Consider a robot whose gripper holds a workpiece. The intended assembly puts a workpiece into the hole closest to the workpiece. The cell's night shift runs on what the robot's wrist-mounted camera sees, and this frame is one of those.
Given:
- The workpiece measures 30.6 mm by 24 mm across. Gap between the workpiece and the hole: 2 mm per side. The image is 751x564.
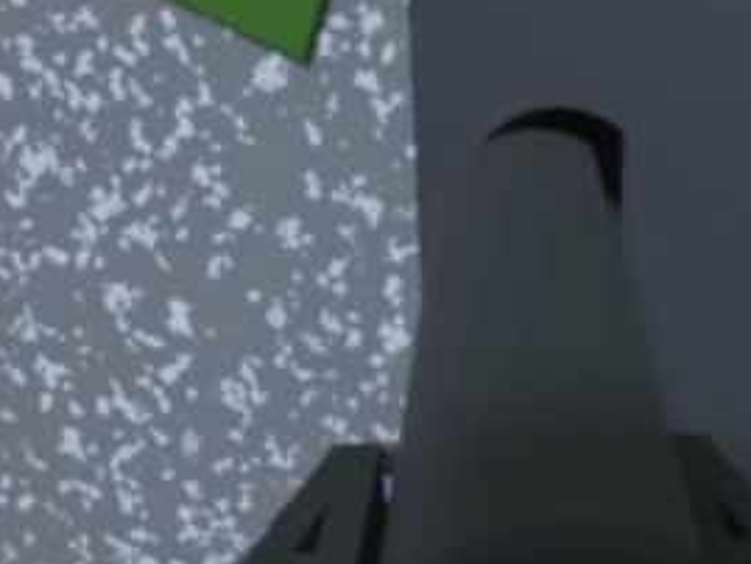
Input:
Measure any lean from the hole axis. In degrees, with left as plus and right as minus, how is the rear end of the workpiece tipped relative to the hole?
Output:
-14.9°
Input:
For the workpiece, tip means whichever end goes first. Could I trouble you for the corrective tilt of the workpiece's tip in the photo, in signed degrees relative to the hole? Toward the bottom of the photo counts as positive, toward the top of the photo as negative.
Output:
+3.4°
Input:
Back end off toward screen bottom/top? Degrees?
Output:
Toward screen bottom, 3.4°
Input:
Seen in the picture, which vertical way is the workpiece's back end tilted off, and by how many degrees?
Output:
Down, 3.4°
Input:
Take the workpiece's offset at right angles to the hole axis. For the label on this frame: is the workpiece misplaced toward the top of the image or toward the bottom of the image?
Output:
Top
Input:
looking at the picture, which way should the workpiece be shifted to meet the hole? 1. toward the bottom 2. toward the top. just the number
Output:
1
